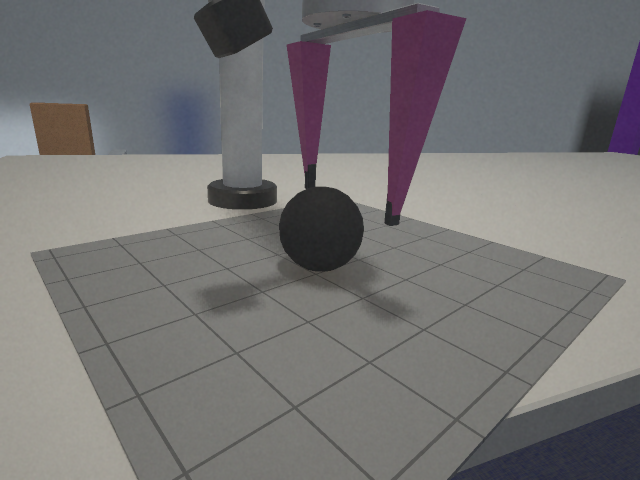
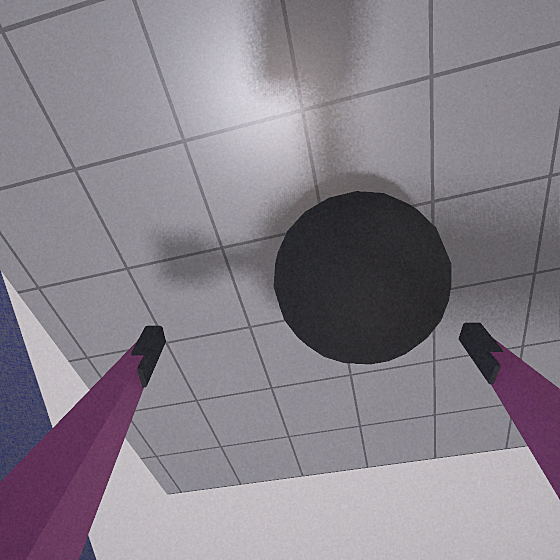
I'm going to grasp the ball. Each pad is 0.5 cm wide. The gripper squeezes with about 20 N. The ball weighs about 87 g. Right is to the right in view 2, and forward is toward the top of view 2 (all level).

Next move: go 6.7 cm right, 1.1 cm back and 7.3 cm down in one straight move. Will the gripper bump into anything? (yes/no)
yes
